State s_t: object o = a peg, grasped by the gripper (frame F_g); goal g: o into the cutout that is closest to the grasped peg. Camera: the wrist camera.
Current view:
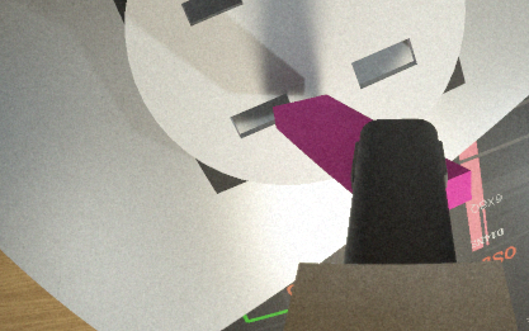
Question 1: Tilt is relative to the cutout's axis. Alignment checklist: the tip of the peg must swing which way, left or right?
right

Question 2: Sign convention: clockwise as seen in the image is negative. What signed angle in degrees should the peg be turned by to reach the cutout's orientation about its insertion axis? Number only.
16

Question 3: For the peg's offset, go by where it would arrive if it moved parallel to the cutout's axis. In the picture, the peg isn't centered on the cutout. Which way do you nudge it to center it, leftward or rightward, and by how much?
Leftward, 17.7 mm

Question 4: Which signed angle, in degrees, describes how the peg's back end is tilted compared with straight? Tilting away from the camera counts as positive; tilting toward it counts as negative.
-6°

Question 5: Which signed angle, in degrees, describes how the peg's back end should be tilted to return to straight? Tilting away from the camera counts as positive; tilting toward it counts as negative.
+6°

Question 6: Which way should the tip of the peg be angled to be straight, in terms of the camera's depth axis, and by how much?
Toward the camera, 6°

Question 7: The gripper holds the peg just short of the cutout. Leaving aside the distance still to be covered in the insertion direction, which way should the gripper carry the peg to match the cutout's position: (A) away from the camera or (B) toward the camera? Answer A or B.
A
